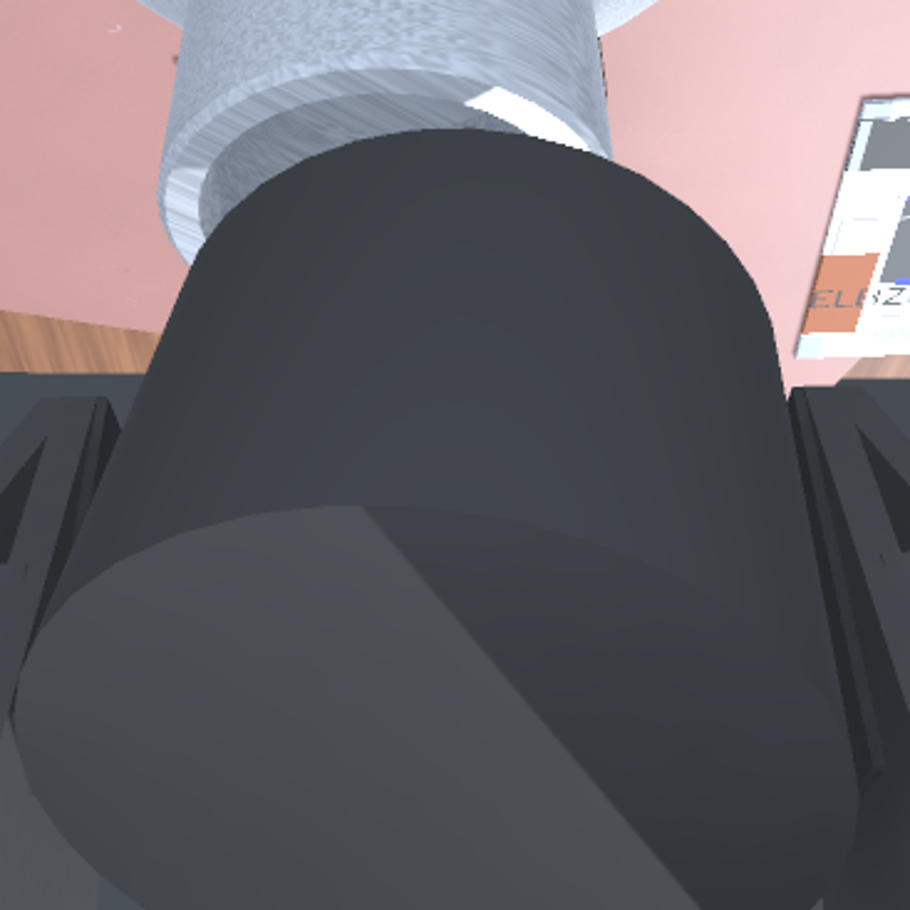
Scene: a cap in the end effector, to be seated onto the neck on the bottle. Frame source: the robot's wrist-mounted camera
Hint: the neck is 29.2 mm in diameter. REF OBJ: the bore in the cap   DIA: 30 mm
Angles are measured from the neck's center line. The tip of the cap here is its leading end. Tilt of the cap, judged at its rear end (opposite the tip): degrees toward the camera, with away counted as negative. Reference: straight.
17°
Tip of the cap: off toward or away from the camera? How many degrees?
Away, 17°
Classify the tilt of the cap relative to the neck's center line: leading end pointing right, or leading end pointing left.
right
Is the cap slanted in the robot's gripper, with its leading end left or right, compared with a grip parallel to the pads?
right
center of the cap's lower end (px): (469, 381)
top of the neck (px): (387, 222)
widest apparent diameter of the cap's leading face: 604 px
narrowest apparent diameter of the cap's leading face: 452 px
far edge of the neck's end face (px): (392, 340)
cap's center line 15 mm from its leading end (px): (446, 594)
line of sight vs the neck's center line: 53 degrees
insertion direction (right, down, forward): [0.00, -0.76, 0.65]
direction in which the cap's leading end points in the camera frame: [0.11, -0.53, 0.84]
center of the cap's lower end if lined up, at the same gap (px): (384, 382)
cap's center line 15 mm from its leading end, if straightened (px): (477, 643)
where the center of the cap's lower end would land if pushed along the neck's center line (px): (464, 221)
